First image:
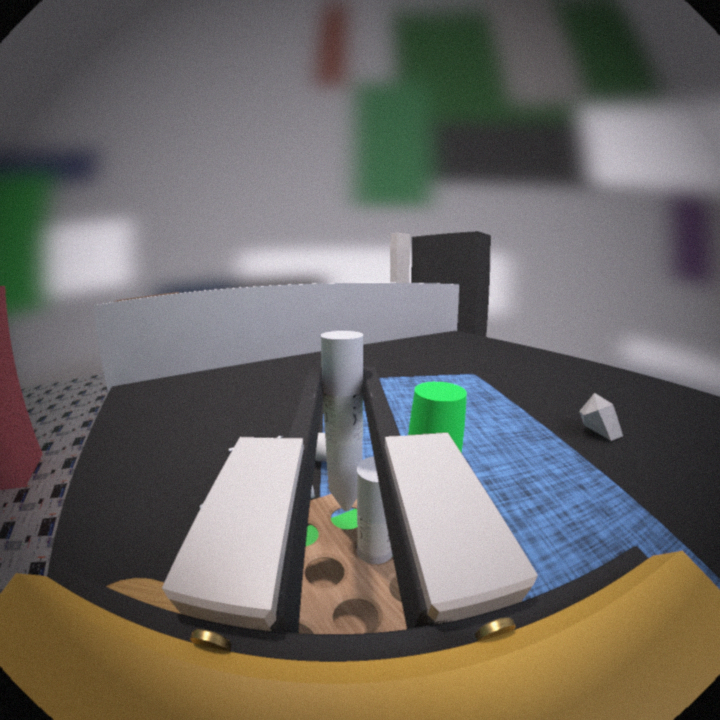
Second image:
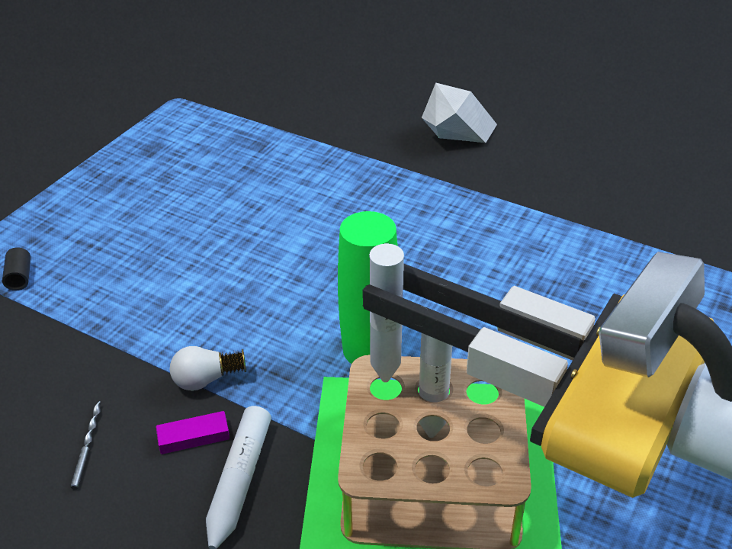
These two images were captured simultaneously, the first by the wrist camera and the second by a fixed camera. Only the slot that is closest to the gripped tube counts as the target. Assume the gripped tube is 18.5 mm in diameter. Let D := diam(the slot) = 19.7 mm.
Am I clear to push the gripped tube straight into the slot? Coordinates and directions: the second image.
Yes. It's lined up and straight, so guide it straight in.
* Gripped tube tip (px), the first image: x=346, y=508
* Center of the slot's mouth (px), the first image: x=347, y=515
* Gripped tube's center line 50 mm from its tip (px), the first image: x=343, y=435
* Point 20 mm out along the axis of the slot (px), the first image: x=346, y=491
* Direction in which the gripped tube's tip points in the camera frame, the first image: [0.00, 0.97, 0.26]
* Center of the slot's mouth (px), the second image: x=385, y=386
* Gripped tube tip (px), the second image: x=385, y=379
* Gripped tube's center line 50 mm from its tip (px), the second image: x=386, y=321
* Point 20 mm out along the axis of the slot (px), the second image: x=385, y=364
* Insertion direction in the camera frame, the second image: [0.01, 0.75, 0.66]
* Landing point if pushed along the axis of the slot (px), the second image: x=385, y=386
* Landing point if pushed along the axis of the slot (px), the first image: x=346, y=516
